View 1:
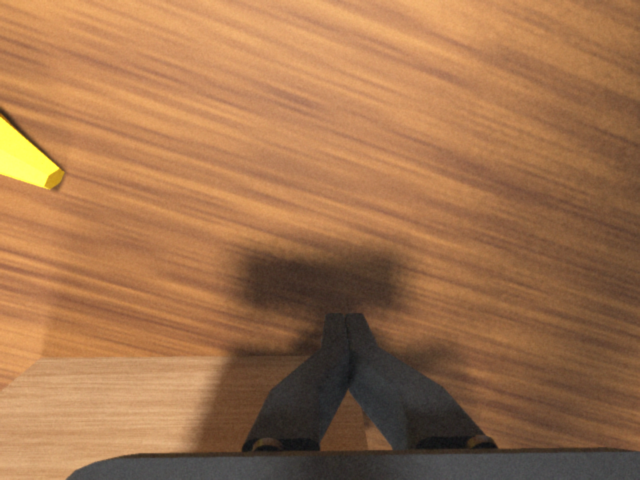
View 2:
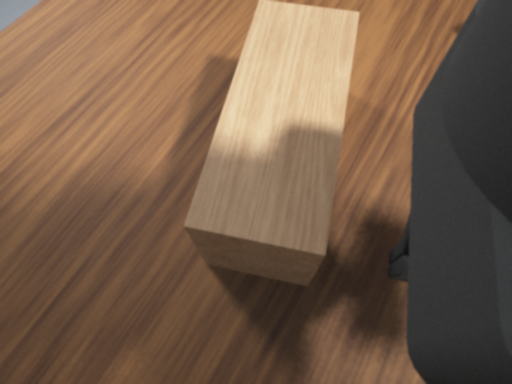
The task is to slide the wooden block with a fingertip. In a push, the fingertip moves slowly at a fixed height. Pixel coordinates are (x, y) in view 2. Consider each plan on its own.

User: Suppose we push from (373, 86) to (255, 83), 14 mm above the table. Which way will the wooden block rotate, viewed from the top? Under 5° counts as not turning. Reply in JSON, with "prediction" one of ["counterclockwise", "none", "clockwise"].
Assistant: {"prediction": "counterclockwise"}

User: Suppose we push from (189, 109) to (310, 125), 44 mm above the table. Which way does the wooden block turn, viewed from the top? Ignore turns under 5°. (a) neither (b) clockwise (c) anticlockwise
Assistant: a

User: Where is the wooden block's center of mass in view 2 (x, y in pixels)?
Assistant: (282, 137)

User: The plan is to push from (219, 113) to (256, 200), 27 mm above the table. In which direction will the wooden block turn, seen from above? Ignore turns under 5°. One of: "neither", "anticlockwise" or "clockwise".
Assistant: anticlockwise

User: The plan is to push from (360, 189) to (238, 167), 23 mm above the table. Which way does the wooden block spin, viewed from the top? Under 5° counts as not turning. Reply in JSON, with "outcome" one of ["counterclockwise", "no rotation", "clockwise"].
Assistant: {"outcome": "clockwise"}

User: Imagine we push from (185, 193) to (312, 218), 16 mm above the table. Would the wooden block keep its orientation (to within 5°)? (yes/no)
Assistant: no
